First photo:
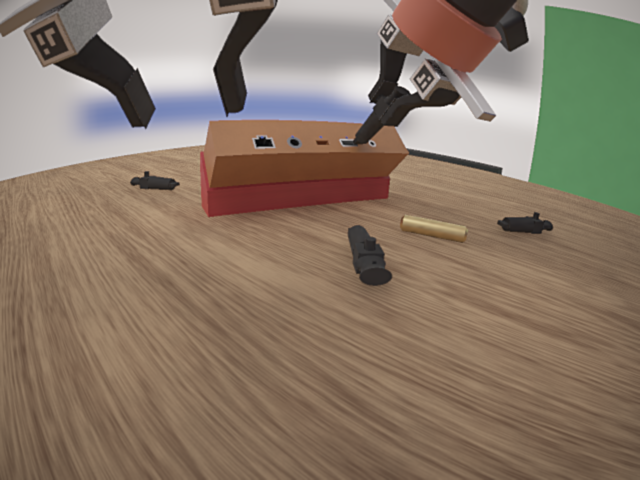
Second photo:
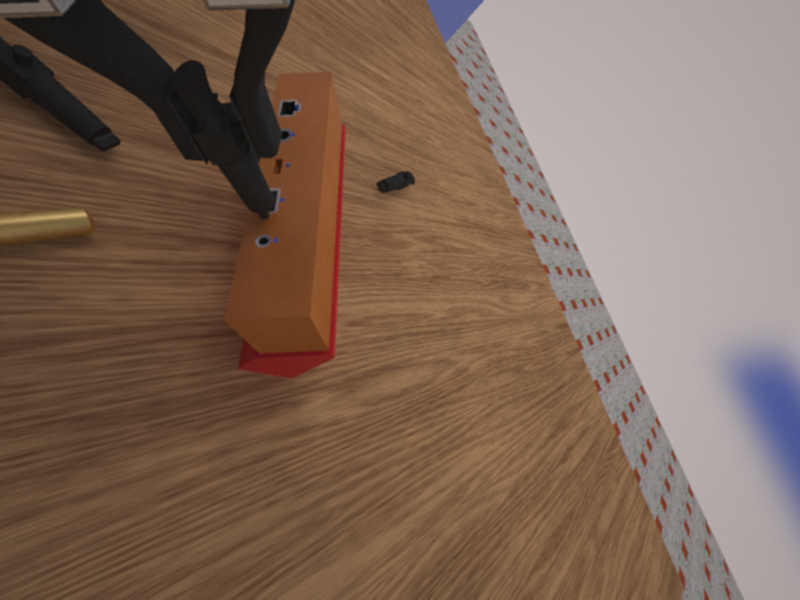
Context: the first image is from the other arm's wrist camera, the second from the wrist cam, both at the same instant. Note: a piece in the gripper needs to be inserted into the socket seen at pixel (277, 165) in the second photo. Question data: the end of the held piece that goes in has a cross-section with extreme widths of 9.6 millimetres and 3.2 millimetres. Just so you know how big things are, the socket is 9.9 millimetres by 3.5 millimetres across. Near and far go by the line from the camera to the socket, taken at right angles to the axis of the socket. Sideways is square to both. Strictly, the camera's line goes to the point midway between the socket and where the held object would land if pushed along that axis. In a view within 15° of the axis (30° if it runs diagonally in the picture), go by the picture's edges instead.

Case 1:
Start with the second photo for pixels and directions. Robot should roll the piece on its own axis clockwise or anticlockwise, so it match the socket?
clockwise

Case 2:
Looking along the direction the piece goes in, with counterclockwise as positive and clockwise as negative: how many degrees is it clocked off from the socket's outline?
7°

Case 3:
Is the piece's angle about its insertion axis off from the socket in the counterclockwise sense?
Yes.

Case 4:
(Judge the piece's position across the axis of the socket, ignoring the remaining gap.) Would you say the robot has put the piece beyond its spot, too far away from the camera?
No

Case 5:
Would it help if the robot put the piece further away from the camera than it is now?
Yes

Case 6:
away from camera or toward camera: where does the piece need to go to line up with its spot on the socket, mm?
away from camera, 26.0 mm

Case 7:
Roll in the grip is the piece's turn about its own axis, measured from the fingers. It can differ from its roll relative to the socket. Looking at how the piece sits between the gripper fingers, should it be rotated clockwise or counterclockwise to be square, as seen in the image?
Clockwise

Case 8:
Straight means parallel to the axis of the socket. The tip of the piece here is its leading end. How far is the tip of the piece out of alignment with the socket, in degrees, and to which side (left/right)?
2 degrees, right

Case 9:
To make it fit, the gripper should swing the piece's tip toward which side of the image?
Left

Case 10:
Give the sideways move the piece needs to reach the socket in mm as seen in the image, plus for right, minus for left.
+12.6 mm

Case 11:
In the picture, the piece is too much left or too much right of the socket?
Too much left

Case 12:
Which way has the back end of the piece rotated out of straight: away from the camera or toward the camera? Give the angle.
Toward the camera, 5°

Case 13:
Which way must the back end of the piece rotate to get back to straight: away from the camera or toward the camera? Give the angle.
Away from the camera, 5°
